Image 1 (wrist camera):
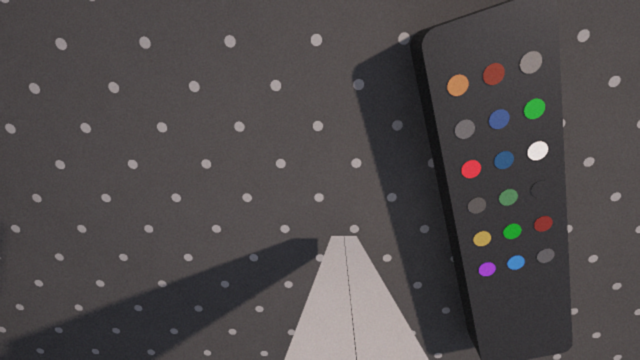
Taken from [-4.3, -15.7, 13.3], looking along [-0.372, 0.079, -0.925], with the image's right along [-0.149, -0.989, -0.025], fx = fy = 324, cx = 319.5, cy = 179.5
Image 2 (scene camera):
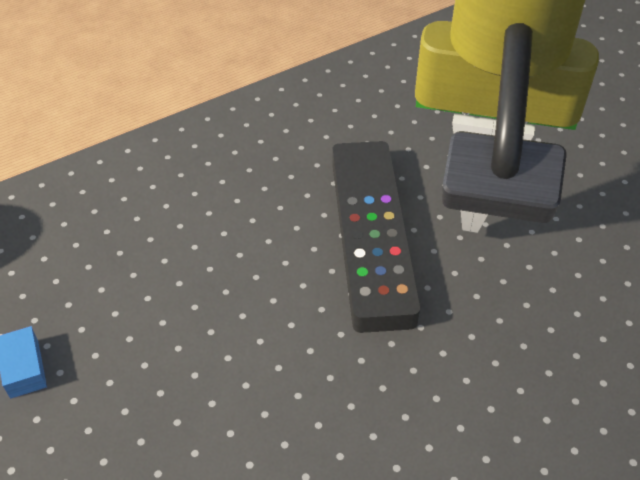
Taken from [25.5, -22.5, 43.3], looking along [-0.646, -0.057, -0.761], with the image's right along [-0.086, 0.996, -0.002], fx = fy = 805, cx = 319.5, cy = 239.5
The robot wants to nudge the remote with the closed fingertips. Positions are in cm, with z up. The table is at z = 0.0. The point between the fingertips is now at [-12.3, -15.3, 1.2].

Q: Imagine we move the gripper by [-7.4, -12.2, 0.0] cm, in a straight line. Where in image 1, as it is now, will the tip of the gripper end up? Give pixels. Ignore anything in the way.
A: [607, 343]

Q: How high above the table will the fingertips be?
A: 1.2 cm

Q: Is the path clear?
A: No
